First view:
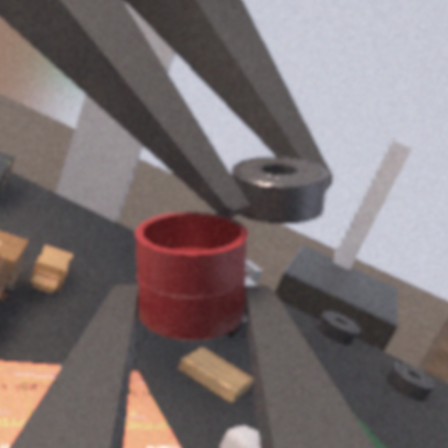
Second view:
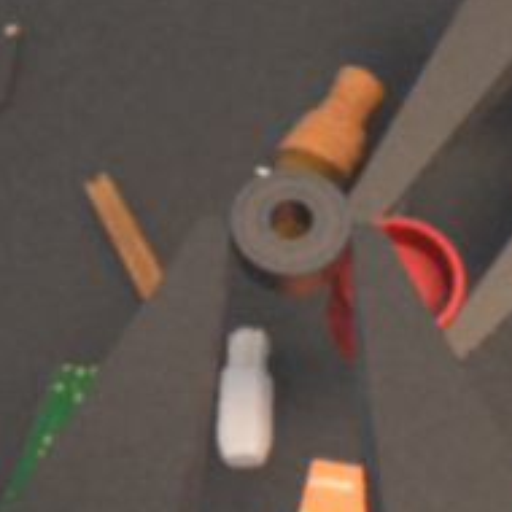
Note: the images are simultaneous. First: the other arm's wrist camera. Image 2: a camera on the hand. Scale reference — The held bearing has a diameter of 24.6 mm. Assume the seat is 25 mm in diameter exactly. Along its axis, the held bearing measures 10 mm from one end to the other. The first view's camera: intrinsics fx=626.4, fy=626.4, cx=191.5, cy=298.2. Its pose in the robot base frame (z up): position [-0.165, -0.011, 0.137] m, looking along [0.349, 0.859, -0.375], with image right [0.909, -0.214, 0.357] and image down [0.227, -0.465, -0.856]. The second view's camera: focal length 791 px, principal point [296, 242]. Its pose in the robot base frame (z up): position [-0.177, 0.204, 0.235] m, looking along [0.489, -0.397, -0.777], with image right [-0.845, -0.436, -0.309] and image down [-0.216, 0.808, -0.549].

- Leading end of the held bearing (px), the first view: [276, 206]
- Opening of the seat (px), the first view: [192, 231]
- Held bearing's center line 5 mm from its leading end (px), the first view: [277, 188]
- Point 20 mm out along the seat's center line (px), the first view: [192, 152]
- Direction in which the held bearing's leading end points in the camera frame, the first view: [-0.02, 0.88, 0.48]
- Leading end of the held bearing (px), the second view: [290, 241]
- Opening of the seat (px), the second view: [397, 275]
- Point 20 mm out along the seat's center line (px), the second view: [411, 235]
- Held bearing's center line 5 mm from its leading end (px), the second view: [290, 230]
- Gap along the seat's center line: 3.2 mm
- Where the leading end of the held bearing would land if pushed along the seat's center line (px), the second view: [290, 247]
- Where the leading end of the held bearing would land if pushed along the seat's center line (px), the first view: [275, 218]
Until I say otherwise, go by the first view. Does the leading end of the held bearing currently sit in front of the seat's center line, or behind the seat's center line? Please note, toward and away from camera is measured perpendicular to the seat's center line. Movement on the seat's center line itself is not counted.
Behind
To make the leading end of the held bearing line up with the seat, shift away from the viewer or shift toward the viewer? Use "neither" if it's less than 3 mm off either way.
Toward
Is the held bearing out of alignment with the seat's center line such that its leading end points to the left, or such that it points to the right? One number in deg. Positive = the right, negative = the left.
-1
